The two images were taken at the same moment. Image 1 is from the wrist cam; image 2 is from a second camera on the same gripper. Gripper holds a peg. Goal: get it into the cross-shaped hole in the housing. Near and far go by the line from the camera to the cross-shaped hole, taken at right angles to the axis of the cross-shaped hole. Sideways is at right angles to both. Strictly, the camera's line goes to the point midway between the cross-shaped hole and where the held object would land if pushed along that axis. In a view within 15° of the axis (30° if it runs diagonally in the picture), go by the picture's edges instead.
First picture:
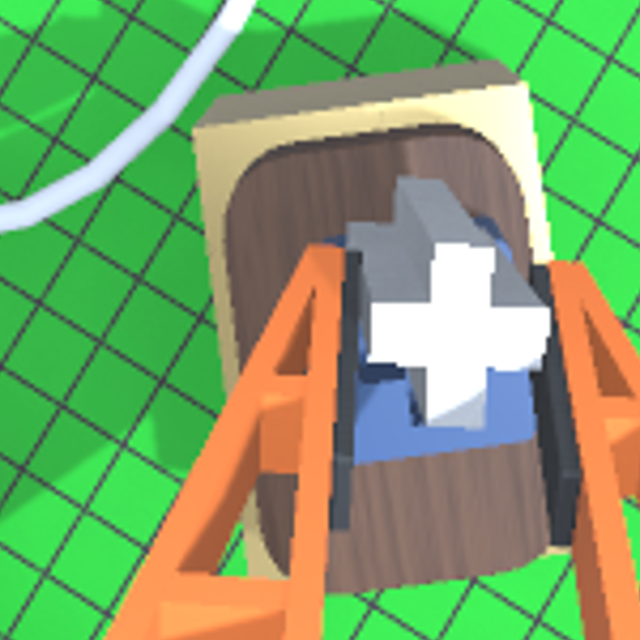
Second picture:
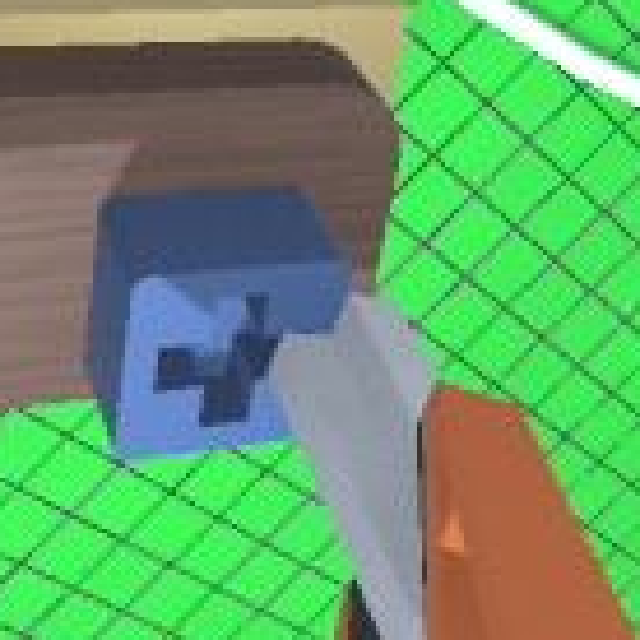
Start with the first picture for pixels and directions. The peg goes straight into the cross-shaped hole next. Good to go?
Not yet. Tilt the peg's tail end 4 degrees left, pivoting on its tip. Turn it 11 degrees counterclockwise, as seen from its tail end. Move the peg 1.6 mm right and 15.4 mm down in the image. Then push it straight in.

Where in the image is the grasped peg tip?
(415, 248)

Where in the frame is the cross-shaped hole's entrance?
(426, 352)

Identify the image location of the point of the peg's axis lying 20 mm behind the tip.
(432, 282)

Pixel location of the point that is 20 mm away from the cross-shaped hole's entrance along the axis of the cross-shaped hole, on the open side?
(434, 397)

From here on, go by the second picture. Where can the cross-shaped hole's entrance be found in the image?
(233, 361)

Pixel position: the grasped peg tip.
(344, 356)

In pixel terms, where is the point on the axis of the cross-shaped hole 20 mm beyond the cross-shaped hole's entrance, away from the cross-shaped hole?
(283, 468)

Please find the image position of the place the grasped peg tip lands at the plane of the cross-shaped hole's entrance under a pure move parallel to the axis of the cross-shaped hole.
(341, 352)

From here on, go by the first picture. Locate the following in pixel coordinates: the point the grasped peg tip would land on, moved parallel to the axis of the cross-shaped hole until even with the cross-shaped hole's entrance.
(415, 246)

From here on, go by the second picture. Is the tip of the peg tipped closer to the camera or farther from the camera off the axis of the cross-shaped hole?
closer

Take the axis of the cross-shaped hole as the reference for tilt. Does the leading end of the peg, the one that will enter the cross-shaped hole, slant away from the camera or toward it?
toward

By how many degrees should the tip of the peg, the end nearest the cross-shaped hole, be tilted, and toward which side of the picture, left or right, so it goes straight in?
2° to the left

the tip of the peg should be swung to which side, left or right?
left
